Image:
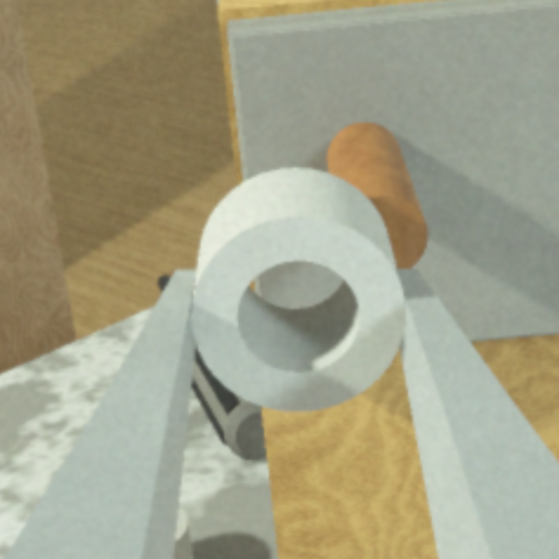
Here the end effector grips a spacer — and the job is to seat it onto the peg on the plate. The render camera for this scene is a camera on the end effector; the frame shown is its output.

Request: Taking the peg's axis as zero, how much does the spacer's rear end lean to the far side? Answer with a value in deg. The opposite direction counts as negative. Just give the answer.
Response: -1
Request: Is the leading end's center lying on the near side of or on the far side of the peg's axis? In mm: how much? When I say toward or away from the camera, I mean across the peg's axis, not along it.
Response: 0.5 mm to the far side
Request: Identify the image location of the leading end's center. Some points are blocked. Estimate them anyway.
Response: (295, 258)
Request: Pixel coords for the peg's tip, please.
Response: (384, 237)
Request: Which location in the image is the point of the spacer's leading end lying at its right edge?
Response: (389, 243)
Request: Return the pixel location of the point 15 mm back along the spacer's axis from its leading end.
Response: (297, 299)
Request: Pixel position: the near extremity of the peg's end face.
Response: (378, 196)
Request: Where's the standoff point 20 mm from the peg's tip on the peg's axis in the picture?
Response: (398, 293)
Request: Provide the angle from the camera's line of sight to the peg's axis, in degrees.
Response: 22
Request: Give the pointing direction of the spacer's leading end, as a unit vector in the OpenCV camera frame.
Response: [0.01, -0.38, 0.92]
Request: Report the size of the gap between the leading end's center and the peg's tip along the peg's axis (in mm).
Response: 1.5
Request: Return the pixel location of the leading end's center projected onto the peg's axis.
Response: (385, 241)
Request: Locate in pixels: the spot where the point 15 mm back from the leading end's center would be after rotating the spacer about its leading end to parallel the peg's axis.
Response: (297, 301)
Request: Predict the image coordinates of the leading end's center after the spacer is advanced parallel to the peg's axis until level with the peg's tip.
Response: (294, 254)
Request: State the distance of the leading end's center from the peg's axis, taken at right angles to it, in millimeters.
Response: 13.5
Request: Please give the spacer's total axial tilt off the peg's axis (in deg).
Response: 1
